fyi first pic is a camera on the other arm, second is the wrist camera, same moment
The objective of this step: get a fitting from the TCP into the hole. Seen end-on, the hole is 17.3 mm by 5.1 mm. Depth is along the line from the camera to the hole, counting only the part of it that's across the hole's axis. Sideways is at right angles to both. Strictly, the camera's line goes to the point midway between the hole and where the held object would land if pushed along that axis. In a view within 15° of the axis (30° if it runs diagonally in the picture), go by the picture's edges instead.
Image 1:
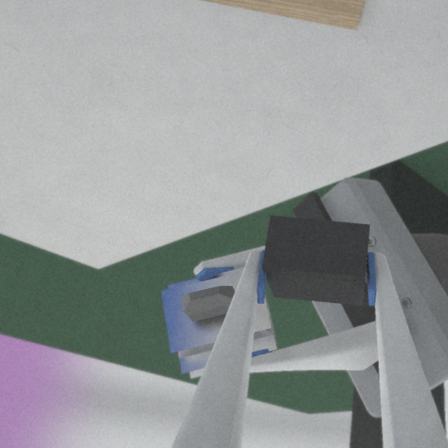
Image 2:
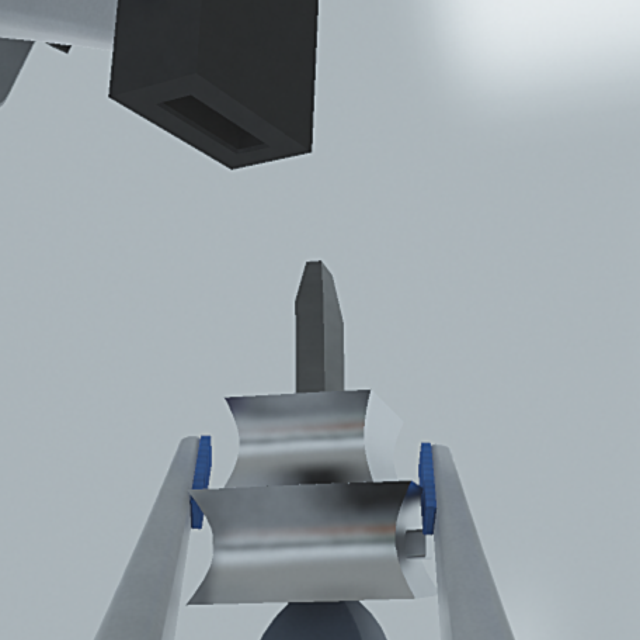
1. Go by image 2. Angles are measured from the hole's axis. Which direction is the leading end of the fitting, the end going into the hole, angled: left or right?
left
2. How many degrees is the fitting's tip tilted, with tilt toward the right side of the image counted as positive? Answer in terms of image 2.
-3°
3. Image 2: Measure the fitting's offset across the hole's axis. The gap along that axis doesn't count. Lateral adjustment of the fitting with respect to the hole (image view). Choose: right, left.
Left
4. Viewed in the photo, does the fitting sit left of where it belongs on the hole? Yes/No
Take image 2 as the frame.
No
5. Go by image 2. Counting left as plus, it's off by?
-17.1 mm
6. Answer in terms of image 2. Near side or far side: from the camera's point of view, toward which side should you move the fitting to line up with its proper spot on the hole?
Near side
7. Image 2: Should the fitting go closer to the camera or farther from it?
Closer
